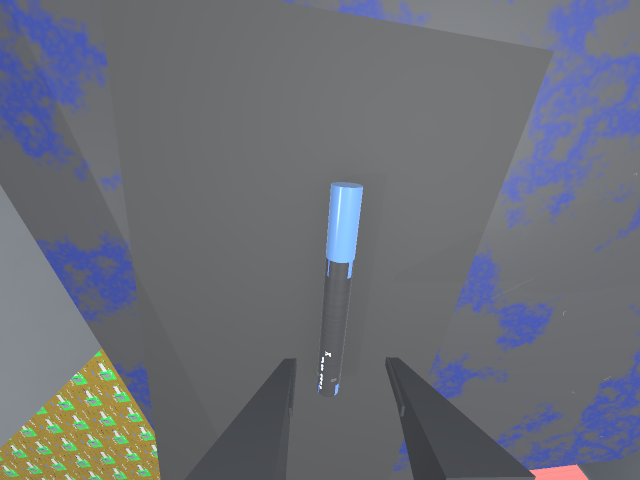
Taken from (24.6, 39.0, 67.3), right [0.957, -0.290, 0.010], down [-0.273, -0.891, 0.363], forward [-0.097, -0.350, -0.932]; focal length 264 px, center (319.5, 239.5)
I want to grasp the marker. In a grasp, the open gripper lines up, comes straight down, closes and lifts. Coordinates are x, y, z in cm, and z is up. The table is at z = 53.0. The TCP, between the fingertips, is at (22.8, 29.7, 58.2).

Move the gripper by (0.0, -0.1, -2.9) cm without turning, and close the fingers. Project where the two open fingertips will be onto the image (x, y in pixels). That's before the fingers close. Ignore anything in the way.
(301, 320) and (373, 319)

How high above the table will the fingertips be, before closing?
2.2 cm

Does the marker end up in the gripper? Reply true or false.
false

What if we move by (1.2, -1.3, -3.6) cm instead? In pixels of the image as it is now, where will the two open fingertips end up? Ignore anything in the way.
(328, 324) and (395, 324)

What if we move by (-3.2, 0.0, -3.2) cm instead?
(248, 329) and (318, 329)

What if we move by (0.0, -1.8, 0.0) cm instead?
(308, 388) and (392, 387)

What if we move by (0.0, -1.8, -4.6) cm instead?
(310, 324) and (373, 323)

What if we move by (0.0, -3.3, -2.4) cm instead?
(317, 369) and (386, 369)
